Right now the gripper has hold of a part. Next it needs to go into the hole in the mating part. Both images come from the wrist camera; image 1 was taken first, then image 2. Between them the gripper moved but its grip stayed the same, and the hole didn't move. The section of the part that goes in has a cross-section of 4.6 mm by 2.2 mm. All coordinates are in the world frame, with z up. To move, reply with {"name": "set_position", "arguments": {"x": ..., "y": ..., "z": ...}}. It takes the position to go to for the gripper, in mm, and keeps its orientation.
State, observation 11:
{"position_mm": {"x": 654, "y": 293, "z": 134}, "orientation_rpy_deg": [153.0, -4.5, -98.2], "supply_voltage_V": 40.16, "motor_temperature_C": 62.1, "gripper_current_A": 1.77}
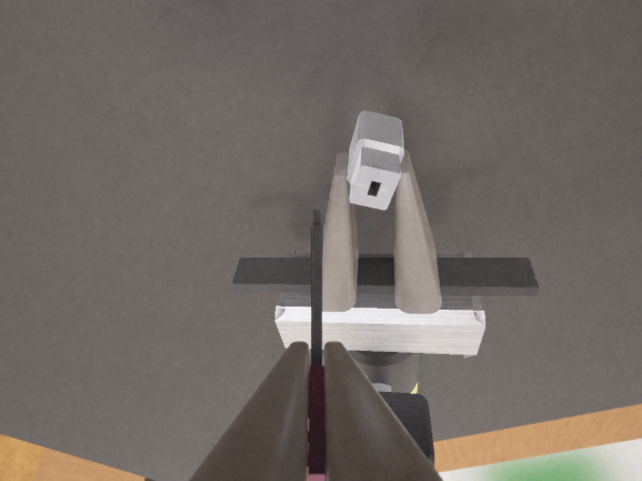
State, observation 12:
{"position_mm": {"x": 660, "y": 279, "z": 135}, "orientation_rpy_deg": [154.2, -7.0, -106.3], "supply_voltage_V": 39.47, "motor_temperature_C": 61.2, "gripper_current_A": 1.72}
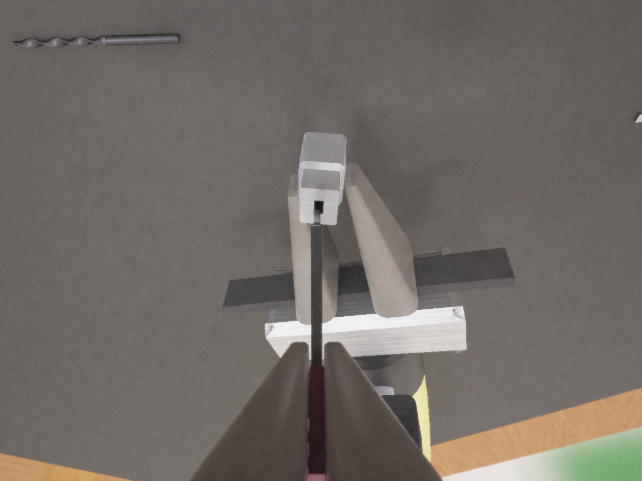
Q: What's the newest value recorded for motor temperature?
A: 61.2 C
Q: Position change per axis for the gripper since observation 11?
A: {"x": 6, "y": -14, "z": 1}
